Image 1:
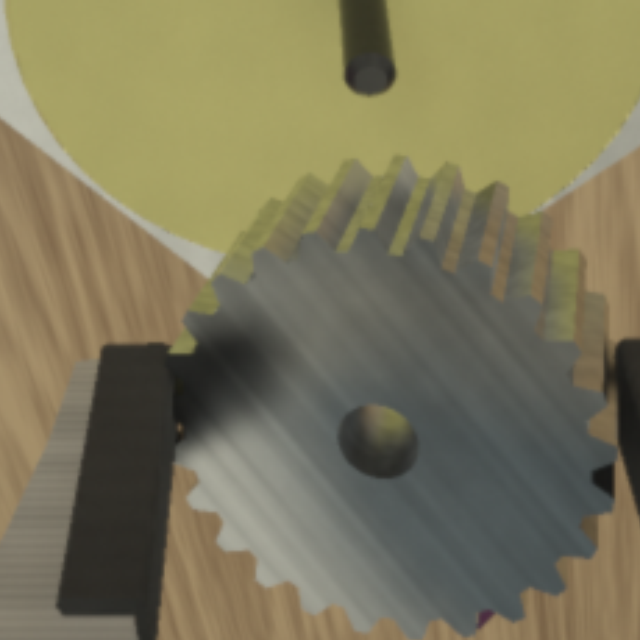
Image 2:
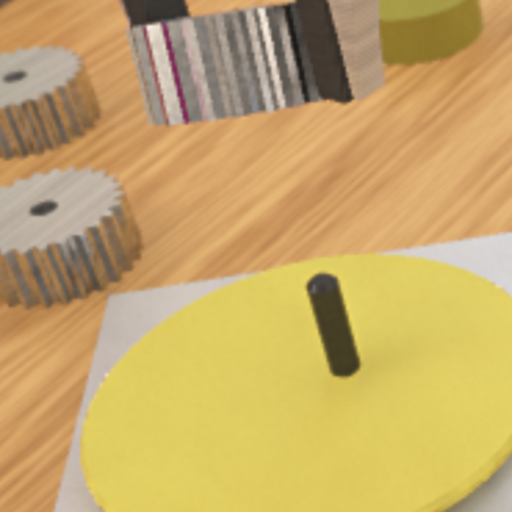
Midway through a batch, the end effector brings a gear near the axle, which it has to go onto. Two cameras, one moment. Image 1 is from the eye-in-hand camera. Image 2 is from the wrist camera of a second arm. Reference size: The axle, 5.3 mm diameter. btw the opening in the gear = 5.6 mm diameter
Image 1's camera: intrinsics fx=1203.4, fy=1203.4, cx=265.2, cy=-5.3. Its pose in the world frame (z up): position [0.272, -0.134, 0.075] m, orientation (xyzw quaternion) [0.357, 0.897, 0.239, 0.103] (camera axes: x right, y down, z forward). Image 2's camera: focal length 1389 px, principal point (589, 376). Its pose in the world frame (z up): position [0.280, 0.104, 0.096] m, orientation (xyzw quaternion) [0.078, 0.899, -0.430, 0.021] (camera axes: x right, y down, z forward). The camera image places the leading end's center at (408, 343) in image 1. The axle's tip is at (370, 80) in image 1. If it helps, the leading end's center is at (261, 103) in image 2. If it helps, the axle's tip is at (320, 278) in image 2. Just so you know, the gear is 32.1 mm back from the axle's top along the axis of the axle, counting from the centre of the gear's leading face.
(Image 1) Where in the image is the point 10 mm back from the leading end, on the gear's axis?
(385, 417)
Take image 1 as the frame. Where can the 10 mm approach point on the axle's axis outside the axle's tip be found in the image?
(377, 142)
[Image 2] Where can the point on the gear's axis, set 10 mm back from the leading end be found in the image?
(245, 31)
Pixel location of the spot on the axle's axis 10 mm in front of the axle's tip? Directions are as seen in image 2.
(305, 224)
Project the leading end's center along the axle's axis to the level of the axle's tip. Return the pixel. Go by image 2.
(314, 289)
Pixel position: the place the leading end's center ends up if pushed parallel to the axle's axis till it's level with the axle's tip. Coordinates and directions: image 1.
(380, 101)
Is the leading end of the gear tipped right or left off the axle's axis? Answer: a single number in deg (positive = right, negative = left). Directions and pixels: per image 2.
-3
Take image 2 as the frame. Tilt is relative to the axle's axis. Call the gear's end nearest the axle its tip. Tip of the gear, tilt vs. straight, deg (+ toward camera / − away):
21°
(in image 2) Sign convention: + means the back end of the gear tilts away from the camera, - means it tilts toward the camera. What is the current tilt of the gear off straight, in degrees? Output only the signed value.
+21
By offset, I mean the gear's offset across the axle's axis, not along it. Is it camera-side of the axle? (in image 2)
Yes.
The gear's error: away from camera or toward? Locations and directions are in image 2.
Toward the camera.
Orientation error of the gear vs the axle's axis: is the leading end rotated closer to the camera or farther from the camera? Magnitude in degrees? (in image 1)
17° farther
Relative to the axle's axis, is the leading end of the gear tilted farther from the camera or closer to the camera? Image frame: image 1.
farther
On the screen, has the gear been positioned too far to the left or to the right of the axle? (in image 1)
It has been positioned too far to the right.
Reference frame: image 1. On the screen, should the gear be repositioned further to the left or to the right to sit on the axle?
It should be repositioned further to the left.
